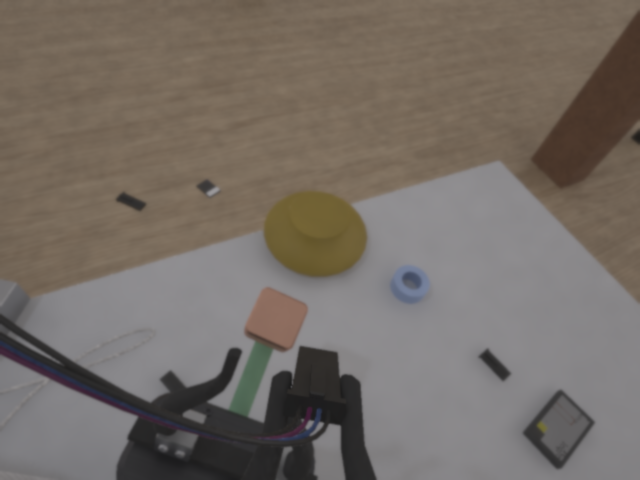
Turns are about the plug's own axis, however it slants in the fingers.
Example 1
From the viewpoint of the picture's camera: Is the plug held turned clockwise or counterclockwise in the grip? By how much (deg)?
Clockwise, 7°

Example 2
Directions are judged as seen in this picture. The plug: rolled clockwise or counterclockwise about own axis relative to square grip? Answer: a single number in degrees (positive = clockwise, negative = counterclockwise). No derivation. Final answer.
+7
